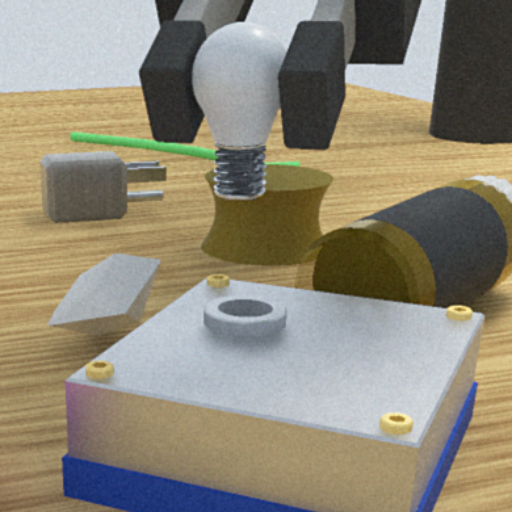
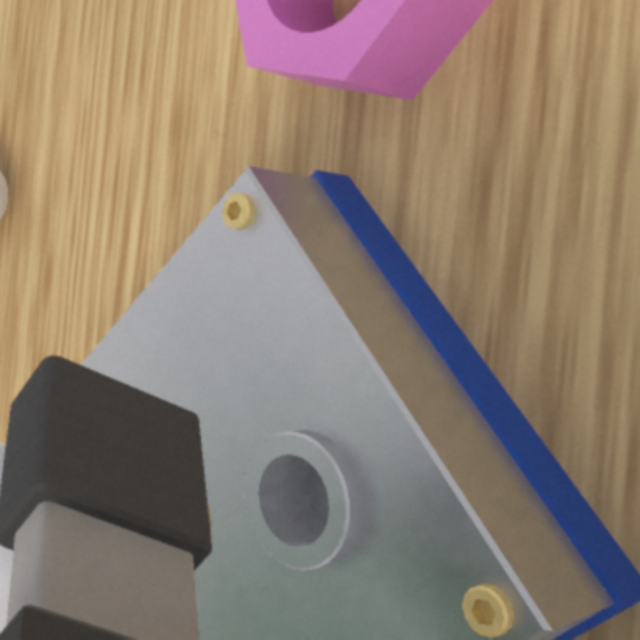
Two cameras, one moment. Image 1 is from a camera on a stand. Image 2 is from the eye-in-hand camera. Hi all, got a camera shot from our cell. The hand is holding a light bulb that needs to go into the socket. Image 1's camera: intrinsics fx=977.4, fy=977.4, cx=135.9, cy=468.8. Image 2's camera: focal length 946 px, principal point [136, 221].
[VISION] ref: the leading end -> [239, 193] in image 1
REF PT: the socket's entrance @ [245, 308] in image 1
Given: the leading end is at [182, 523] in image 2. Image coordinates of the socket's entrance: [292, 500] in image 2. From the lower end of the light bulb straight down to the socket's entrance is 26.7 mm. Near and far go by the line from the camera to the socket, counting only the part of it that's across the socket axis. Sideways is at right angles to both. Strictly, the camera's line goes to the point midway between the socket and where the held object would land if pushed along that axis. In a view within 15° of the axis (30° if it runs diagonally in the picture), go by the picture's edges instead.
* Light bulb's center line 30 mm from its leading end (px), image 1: [241, 54]
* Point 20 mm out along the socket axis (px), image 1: [249, 225]
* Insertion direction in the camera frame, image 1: [0.01, 0.88, 0.47]
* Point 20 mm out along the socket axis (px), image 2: [198, 517]
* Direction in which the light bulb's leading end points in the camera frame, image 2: [0.76, 0.13, 0.63]
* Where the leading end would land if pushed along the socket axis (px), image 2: [312, 499]
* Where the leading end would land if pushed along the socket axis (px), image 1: [234, 303]
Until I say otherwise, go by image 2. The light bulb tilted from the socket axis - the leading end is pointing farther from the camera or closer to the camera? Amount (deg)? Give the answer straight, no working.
Closer, 1°
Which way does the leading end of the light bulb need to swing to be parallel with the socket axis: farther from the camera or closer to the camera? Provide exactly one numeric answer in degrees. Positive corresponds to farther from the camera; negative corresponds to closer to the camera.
1
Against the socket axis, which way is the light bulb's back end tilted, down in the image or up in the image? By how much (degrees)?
Up, 3°
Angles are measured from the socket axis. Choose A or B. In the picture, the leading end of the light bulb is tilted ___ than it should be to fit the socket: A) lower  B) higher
A
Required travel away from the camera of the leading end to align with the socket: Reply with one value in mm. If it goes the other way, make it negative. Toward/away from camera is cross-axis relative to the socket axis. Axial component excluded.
3.8
